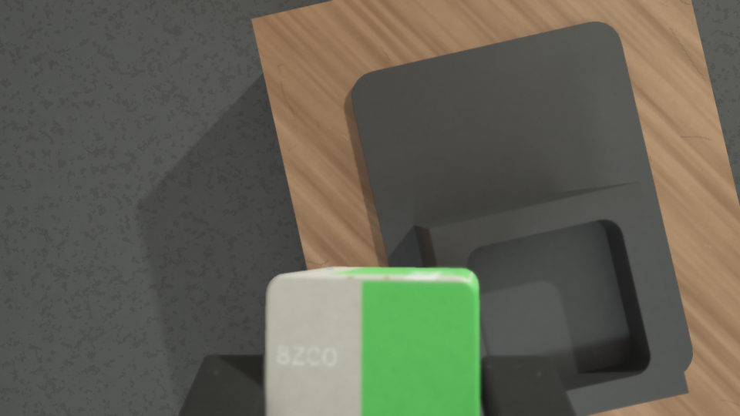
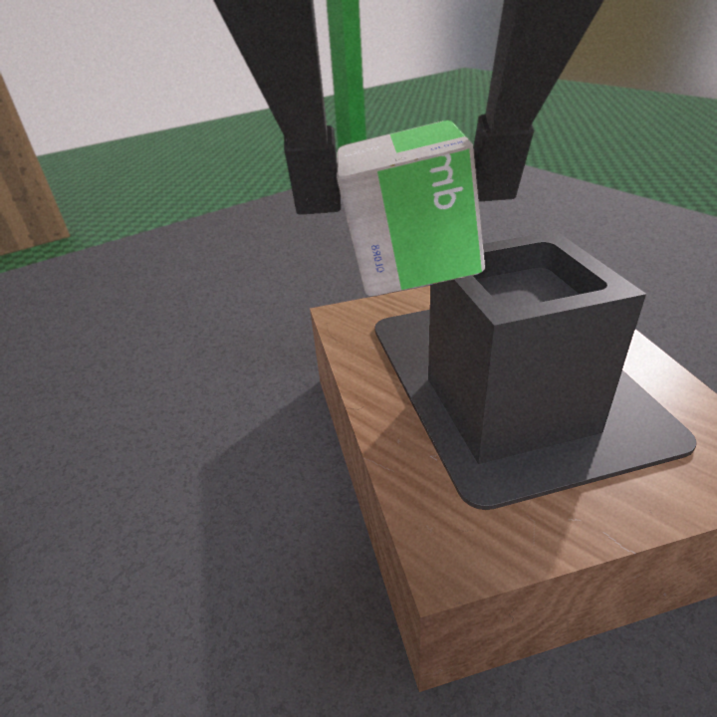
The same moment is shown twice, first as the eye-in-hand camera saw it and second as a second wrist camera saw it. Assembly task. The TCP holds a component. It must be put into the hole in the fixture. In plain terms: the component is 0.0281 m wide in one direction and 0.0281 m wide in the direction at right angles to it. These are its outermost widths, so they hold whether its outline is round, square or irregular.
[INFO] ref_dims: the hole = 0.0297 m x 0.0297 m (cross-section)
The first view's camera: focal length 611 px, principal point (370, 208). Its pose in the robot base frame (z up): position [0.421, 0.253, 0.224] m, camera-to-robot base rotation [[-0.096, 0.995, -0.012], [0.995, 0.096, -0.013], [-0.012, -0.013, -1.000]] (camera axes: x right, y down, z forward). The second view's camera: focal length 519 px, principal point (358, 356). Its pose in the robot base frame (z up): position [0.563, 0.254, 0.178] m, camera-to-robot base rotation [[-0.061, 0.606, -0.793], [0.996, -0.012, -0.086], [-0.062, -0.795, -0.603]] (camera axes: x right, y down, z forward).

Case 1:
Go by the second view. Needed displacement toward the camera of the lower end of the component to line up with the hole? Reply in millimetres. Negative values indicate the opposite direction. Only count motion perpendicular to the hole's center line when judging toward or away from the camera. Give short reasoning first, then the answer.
The second view: leading end at (418, 261), hole at (529, 271)
The first view: leading end at (396, 348), hole at (558, 310)
Let g be the gap along the axis, d the offset away from the second view's camera, and s the offset to the right in the second view
s ≈ -28.2 mm
In the second view it looks 0.0 mm out along the axis: 0.89 g + 0.46 d + 0.05 s = 0.0
In the first view it looks 18.9 mm across the axis (down is positive): -0.97 d - 0.23 s = 18.9
Solving: g = 8.2 mm, d = -12.8 mm
Answer: -12.8
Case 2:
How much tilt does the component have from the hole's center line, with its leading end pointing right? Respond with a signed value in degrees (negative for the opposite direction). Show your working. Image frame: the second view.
Leading end at (418, 261)
20 mm back along its center line: (404, 182)
If it were straight, that would be at (419, 181)
The difference has a component of 14.7 px left
At about 4.36 px/mm, that's 14.7 / 4.36 = 3.4 mm
Its tail end leans asin(3.4 / 20) = 10° that way, so its leading end points right
Answer: 10
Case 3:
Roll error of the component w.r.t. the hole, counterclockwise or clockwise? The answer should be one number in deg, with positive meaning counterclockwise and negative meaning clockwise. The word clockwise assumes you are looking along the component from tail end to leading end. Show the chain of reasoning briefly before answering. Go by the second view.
Across its leading end, its midline runs from (365, 272) to (472, 249)
Matched to the hole, that would run from (367, 277) to (468, 244)
So it's rolled about 13° clockwise
Answer: -13
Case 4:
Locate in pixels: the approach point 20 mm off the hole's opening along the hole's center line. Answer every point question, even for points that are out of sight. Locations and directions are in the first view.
(597, 330)
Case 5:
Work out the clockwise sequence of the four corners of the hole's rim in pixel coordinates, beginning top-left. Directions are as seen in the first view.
(462, 250), (618, 215), (654, 371), (498, 406)
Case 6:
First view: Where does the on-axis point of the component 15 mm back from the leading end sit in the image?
(383, 365)
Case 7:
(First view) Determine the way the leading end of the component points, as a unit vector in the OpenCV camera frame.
[0.17, 0.06, 0.98]
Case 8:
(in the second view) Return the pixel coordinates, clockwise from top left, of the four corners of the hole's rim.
(455, 257), (549, 240), (613, 287), (504, 309)
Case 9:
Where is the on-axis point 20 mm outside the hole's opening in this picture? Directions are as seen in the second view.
(540, 198)
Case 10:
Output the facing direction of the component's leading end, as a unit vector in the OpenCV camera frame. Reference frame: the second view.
[0.22, 0.80, 0.55]
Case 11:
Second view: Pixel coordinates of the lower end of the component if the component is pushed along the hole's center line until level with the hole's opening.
(418, 289)
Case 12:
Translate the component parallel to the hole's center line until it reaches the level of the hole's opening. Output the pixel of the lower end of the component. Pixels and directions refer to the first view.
(395, 339)
